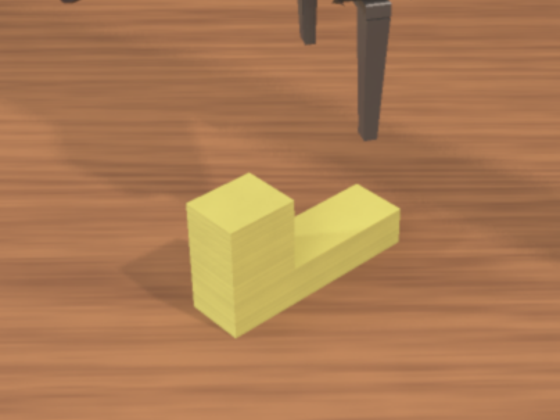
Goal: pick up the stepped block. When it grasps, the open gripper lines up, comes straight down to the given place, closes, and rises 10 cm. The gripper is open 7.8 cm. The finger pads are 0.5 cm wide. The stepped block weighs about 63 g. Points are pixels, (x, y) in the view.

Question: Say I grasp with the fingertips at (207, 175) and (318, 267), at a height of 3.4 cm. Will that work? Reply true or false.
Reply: true
